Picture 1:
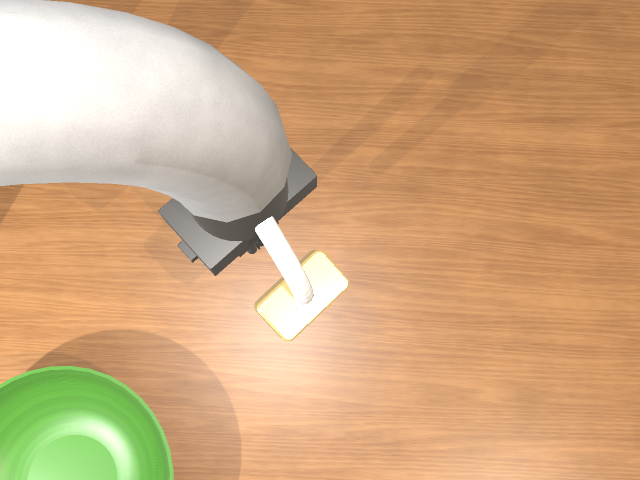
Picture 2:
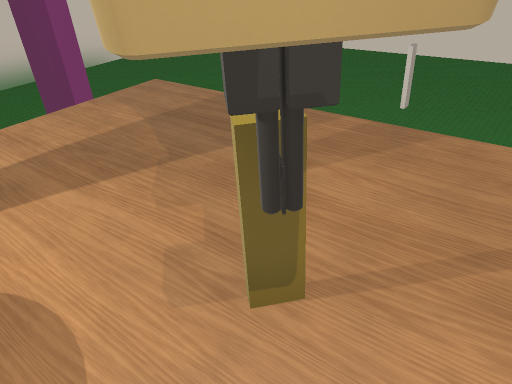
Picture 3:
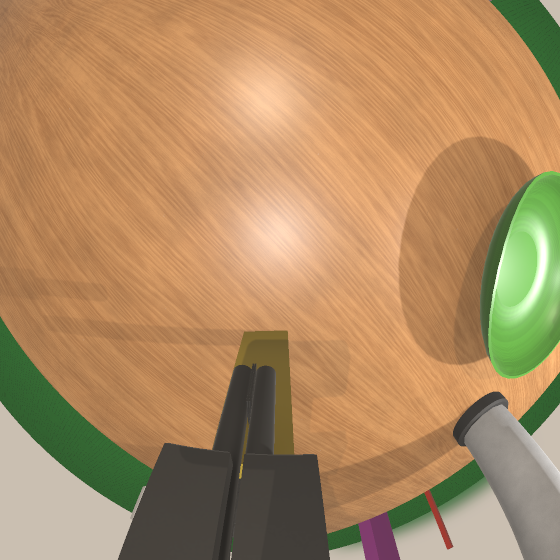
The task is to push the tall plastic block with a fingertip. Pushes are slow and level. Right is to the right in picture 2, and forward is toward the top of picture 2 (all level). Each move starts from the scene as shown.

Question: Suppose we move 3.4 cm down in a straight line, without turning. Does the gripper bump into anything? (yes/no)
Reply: no

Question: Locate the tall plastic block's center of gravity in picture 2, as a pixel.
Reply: (272, 218)

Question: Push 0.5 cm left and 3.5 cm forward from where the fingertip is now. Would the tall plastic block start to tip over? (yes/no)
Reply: yes

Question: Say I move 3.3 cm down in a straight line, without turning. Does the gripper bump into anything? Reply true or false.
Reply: false
